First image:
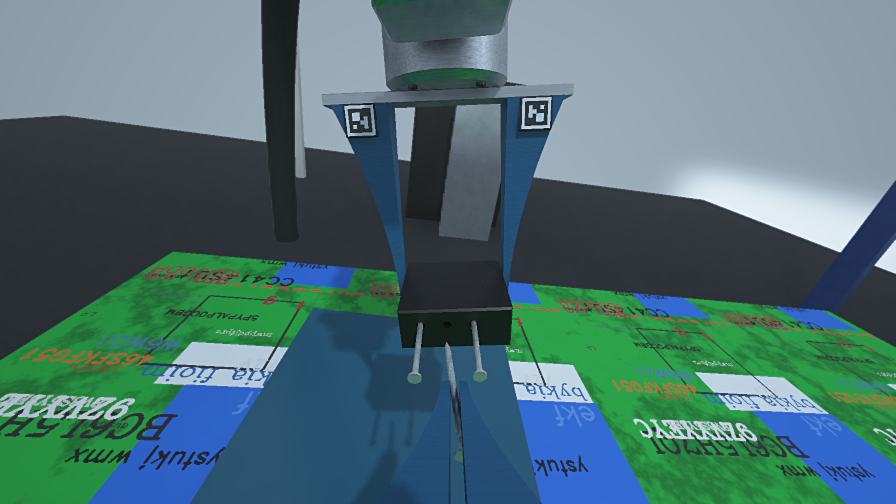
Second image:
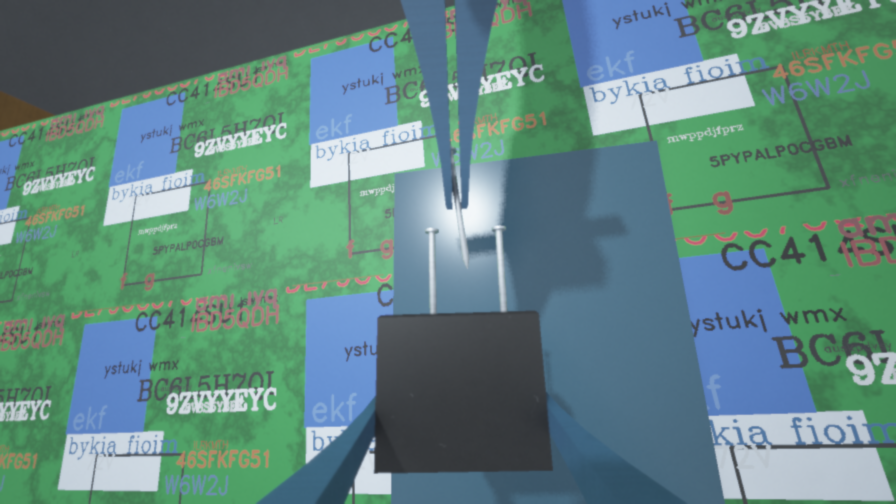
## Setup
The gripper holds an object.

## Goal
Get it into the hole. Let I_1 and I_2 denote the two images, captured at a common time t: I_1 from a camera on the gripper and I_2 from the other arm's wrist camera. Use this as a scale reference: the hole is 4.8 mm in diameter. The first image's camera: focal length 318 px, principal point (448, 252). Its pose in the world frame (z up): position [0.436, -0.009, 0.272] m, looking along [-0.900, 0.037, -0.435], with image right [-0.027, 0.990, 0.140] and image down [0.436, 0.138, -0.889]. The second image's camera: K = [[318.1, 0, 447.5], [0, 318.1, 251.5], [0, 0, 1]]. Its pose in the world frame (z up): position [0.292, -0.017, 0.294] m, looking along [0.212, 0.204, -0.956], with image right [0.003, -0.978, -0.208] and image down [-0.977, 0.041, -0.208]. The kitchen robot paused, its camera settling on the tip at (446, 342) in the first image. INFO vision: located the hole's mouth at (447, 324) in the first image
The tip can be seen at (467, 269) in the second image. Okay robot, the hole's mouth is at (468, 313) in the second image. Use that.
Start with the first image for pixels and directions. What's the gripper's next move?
Swing the object's back end 6° left, pivoting on its tip. Shift the object 4 mm away from the camera. Then push it straight in.
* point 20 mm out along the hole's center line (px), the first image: (447, 350)
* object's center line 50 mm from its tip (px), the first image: (461, 439)
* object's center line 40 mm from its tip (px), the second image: (454, 181)
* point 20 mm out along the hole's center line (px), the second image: (466, 266)
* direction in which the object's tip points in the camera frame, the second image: [0.13, 0.96, -0.23]
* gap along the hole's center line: 18 mm
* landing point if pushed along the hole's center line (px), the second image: (469, 312)
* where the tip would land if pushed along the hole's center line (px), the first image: (446, 319)
